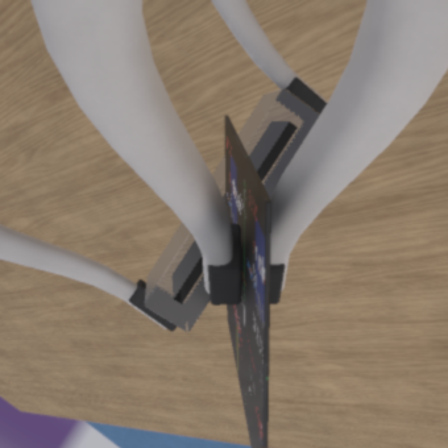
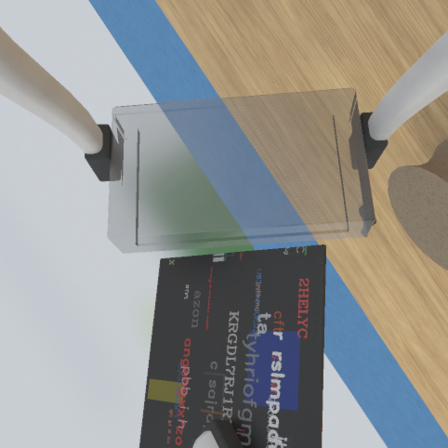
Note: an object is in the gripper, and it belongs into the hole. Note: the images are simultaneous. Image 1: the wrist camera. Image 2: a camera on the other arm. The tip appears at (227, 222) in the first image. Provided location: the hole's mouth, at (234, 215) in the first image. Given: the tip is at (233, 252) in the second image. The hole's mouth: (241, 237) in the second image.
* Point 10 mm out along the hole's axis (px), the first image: (237, 220)
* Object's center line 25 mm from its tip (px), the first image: (235, 252)
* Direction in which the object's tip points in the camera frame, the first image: [-0.09, -0.44, 0.89]
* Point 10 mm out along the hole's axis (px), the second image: (243, 275)
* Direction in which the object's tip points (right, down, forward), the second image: [0.07, -0.96, 0.28]
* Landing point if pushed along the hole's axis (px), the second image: (232, 237)
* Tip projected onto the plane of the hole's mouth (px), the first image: (226, 220)

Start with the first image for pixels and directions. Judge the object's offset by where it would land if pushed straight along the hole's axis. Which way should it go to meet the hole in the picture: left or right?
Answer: Right

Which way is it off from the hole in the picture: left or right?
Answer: Left

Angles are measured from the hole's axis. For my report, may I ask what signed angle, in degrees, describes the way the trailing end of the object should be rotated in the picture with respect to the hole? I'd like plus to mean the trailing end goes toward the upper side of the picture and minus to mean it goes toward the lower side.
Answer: +8°

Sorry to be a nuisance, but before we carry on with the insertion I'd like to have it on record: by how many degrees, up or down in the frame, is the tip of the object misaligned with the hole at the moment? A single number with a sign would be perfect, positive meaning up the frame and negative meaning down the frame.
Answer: +8°

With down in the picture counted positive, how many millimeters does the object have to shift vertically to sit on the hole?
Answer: -1.4 mm

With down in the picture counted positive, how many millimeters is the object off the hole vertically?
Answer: 1.4 mm

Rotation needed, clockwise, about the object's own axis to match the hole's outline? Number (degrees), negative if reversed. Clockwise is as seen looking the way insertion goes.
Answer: 35

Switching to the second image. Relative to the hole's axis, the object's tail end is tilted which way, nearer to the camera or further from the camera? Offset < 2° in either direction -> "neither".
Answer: Further

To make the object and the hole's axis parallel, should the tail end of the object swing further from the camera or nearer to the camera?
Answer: Nearer

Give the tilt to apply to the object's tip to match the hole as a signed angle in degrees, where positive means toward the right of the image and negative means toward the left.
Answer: -7°
